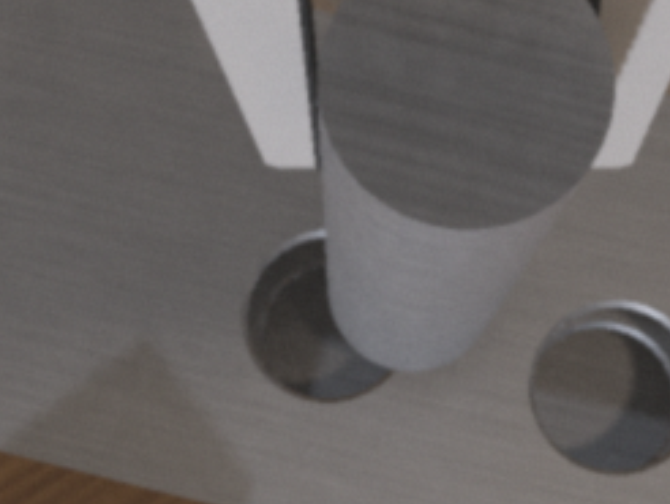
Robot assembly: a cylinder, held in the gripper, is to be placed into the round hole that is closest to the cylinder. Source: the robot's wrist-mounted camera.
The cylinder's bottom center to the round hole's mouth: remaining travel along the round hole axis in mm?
Unclear from nearly end-on: about 0 to 24 mm. A side view would help.
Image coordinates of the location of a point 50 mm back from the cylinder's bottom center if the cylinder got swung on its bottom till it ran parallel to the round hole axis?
(405, 232)
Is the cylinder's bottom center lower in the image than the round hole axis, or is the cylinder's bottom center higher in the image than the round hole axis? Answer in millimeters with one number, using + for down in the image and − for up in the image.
-3
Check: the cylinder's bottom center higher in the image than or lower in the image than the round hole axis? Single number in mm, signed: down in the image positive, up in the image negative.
-3
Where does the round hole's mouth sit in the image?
(328, 315)
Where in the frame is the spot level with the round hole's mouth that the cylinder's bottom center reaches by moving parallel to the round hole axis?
(412, 295)
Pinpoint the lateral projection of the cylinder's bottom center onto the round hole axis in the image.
(324, 309)
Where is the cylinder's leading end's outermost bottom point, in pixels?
(411, 371)
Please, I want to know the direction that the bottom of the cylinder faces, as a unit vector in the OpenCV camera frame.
[-0.06, 0.15, 0.99]
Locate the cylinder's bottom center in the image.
(412, 288)
